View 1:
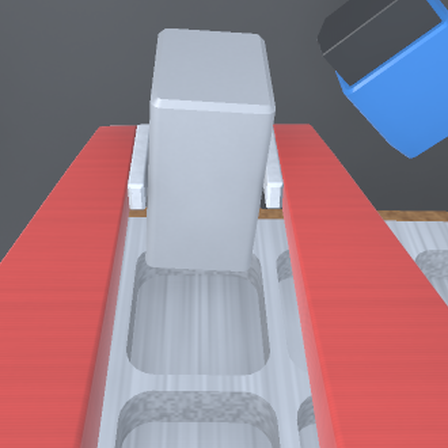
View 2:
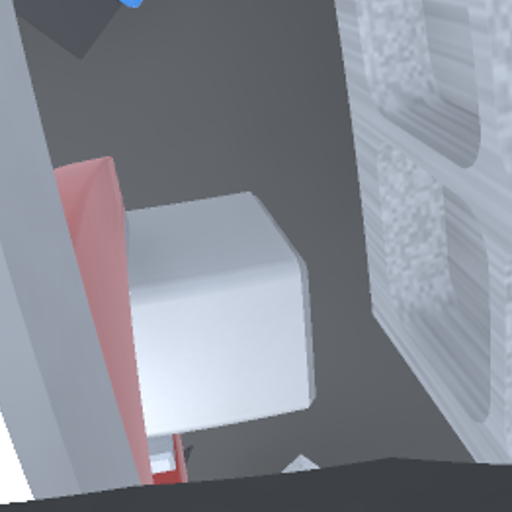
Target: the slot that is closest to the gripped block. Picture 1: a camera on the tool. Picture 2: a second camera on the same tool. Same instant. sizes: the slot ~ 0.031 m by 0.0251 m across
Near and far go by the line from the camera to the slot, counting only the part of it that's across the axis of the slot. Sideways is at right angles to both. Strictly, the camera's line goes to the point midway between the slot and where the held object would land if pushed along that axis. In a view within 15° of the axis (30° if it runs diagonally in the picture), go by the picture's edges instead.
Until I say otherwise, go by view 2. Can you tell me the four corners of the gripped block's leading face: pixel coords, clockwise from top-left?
(257, 196), (307, 265), (315, 400), (268, 310)
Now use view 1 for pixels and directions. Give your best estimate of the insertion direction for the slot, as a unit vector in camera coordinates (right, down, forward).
[-0.02, 0.84, 0.54]
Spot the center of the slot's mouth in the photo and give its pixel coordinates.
(198, 303)
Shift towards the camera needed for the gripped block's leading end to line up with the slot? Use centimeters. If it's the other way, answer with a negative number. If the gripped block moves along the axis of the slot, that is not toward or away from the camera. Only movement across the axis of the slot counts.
0.51
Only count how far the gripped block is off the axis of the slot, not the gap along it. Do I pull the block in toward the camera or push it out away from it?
Pull it in toward the camera, 5.1 mm.
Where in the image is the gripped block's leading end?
(198, 224)
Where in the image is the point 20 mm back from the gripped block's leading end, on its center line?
(206, 135)
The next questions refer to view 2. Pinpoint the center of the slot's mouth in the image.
(429, 274)
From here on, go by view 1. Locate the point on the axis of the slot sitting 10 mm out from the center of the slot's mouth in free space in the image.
(199, 265)
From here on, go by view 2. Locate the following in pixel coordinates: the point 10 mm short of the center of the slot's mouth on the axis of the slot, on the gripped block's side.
(342, 297)
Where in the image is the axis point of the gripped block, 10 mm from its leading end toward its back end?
(196, 307)
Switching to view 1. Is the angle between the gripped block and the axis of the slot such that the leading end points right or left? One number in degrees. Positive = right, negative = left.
-3
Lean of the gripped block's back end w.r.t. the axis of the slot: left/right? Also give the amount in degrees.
3° right
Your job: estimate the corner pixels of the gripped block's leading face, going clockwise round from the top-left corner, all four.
(157, 183), (238, 187), (244, 271), (150, 266)
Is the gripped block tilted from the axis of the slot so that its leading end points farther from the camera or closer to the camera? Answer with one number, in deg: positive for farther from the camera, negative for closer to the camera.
2
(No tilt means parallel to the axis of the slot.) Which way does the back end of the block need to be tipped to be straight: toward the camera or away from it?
The back end needs to be tipped away from the camera.
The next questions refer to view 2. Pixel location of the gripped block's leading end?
(284, 291)
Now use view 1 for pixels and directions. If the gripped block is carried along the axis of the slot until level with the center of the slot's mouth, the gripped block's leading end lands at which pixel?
(196, 283)
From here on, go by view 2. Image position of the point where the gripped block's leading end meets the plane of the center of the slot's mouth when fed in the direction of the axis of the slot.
(412, 259)
